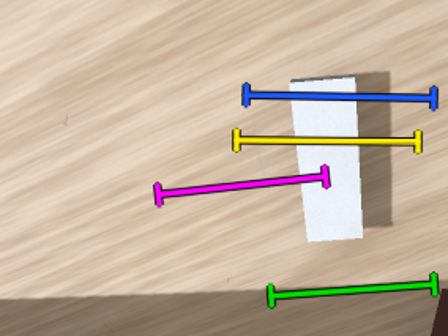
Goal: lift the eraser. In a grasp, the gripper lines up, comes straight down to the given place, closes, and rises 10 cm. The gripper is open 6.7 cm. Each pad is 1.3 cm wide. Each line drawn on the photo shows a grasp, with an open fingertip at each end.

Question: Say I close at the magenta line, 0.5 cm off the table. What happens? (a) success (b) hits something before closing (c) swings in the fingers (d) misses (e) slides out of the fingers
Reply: b
